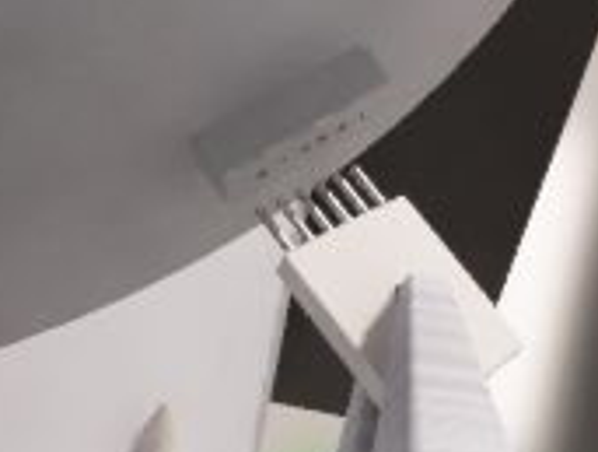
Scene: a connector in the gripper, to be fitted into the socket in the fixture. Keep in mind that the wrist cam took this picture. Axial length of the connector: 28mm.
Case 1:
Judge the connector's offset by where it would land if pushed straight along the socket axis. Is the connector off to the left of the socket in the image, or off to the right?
It's off to the left.

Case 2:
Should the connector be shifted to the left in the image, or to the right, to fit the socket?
It should be shifted to the right.

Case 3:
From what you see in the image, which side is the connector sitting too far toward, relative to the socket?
The left

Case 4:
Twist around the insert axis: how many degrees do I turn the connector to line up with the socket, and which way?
21°, counterclockwise

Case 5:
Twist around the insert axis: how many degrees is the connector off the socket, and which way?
21°, clockwise
